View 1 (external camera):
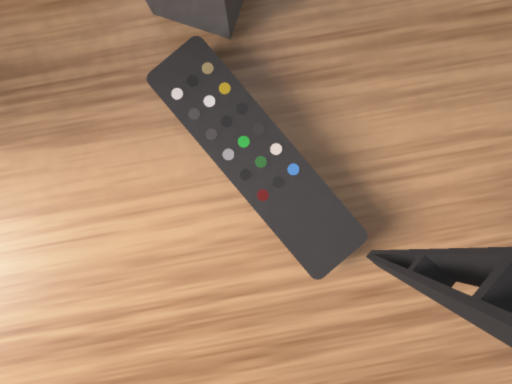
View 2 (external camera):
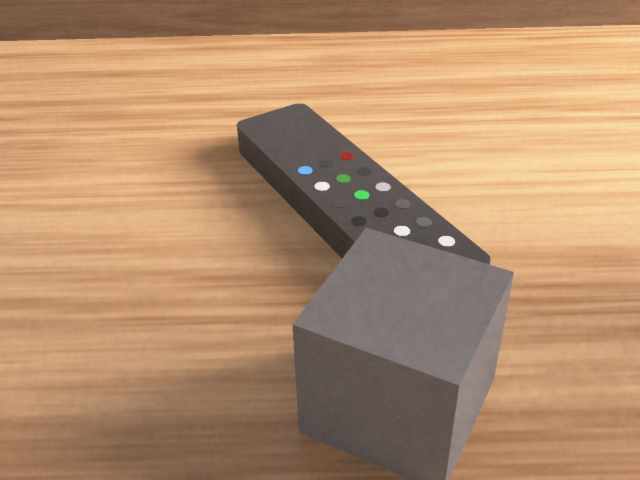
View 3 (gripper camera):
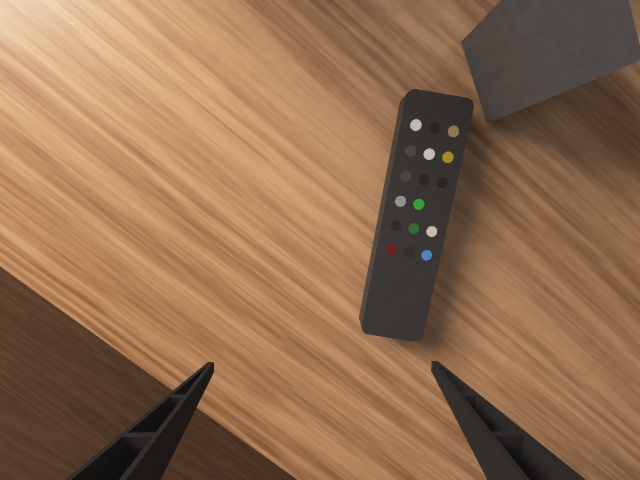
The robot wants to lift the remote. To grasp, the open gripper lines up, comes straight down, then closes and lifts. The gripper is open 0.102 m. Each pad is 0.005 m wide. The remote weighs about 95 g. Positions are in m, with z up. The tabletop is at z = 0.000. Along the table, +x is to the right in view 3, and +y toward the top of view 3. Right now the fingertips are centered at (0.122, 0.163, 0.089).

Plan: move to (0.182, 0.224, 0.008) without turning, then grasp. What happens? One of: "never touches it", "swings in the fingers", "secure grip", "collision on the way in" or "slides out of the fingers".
secure grip

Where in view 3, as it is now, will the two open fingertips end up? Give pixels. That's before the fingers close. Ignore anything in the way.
(335, 221) and (486, 220)
